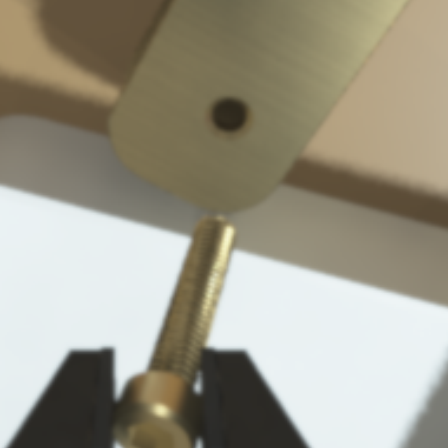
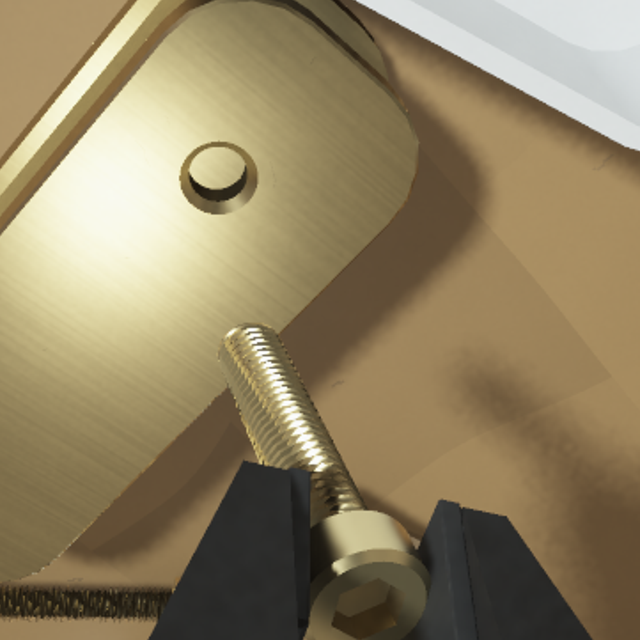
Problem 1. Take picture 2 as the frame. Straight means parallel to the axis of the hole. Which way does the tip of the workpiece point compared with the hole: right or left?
Left
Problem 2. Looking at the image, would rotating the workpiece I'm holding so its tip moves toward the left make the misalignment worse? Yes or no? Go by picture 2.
Yes
